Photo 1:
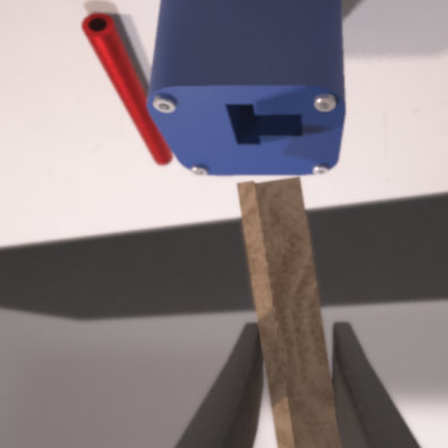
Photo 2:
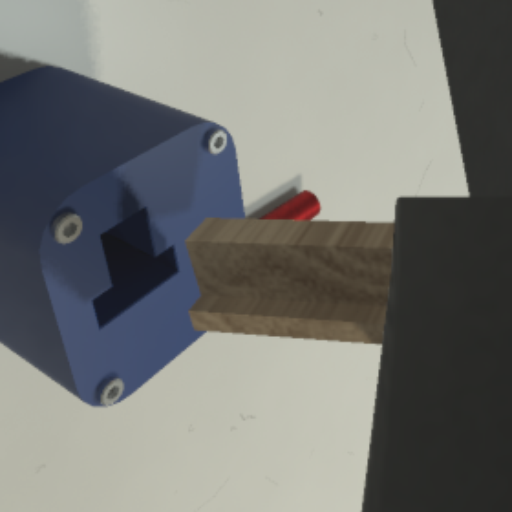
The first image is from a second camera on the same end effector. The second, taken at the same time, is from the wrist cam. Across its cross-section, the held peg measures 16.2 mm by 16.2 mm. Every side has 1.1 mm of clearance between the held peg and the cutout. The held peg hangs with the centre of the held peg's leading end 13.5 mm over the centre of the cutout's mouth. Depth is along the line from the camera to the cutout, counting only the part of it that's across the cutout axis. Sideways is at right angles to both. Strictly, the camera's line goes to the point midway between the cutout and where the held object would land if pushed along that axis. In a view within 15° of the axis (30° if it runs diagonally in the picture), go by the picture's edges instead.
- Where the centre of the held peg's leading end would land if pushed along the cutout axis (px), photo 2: (158, 241)
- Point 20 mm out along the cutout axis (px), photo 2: (206, 300)
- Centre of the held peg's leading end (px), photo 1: (270, 182)
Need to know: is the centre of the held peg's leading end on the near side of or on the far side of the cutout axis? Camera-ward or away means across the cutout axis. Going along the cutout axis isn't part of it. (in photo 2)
Far side
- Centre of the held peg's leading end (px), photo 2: (206, 265)
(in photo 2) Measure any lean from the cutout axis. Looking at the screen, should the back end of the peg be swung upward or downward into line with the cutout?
downward
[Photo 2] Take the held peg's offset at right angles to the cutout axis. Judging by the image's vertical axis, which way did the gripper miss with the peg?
Up
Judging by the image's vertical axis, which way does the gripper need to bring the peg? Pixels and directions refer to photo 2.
Down
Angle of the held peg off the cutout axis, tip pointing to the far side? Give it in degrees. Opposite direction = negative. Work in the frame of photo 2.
-4
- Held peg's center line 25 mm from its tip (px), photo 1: (284, 275)
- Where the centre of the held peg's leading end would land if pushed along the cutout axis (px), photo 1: (270, 138)
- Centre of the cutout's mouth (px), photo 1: (267, 126)
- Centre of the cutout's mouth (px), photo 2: (132, 261)
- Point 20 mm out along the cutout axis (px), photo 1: (265, 195)
